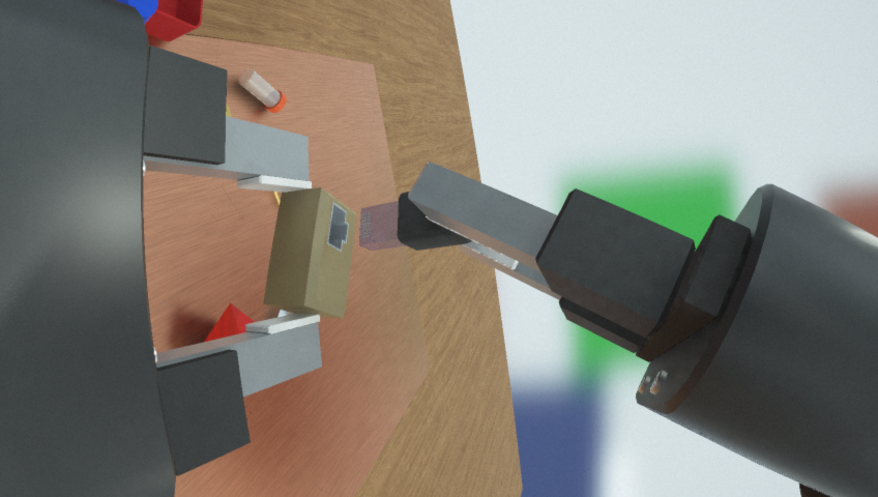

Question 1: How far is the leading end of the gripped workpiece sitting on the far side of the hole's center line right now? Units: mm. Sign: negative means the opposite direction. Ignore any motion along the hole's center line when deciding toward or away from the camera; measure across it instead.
3.6
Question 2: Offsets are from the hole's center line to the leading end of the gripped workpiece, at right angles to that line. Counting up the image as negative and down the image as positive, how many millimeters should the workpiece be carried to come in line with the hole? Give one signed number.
-1.3 mm
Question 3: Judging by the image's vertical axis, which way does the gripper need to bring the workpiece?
Up
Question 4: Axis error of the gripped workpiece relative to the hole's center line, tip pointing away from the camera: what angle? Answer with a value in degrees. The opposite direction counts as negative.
7
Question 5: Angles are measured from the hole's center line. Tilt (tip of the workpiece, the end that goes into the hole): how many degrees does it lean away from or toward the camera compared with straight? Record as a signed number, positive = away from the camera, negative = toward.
7°
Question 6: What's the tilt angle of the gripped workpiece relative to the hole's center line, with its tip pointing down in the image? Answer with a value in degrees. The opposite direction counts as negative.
6
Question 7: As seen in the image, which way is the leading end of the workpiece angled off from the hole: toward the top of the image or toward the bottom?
bottom
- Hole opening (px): [337, 227]
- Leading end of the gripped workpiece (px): [366, 229]
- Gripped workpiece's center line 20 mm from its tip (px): [423, 219]
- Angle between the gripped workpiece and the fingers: 31 deg
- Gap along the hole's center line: 8.0 mm
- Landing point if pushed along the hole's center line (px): [343, 231]
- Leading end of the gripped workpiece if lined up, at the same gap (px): [360, 225]
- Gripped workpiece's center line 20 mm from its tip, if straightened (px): [427, 226]
